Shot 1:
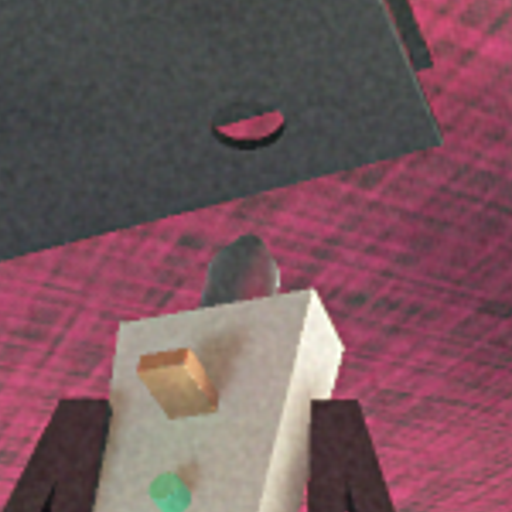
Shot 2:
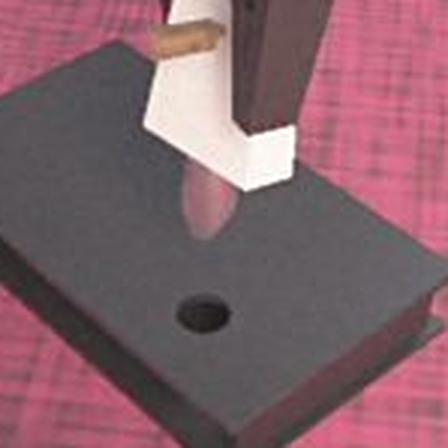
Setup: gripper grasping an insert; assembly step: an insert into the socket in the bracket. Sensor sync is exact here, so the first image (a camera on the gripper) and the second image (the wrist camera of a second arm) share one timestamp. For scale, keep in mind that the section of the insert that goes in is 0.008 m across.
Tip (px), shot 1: (250, 245)
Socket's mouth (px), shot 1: (247, 126)
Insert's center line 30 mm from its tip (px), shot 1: (204, 465)
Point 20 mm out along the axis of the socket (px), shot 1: (249, 263)
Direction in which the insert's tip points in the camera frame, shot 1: [0.08, -0.71, 0.70]
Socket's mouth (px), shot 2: (203, 313)
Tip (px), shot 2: (202, 234)
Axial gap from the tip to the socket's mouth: 17.4 mm
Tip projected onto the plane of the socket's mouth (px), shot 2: (202, 314)
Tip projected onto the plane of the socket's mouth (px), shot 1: (247, 127)
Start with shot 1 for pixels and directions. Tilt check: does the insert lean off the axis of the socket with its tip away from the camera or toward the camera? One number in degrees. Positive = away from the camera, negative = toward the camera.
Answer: 12
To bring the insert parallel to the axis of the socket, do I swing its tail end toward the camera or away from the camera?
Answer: Away
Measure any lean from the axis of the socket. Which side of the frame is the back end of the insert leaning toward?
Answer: Left
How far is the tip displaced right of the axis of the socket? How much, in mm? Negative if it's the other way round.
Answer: 0.1
